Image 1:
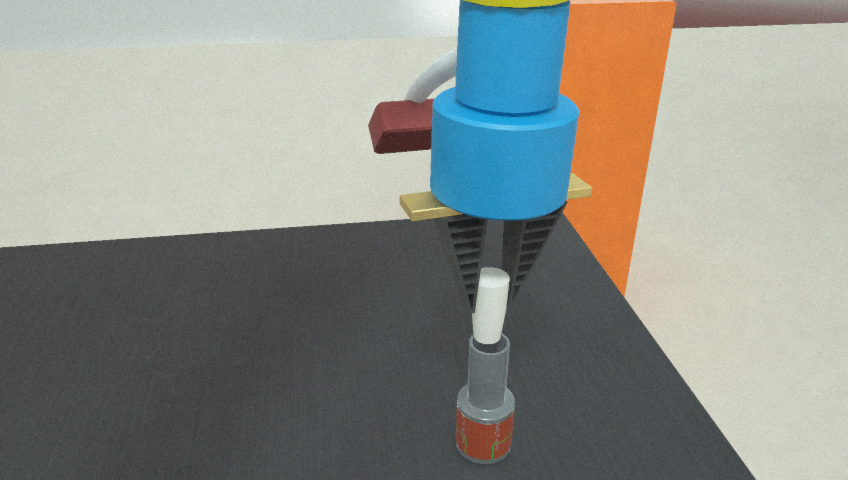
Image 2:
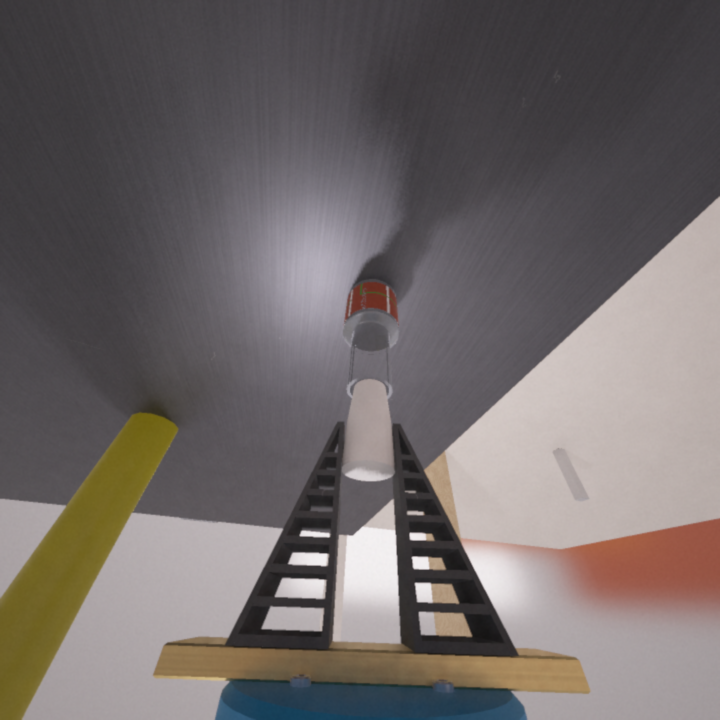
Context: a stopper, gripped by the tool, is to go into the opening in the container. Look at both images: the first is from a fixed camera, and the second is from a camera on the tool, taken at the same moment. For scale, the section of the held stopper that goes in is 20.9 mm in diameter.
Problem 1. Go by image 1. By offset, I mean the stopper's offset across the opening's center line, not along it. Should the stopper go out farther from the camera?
No
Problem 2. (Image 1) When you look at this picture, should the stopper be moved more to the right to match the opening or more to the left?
right
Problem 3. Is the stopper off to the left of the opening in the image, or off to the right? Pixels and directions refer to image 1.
It's off to the left.
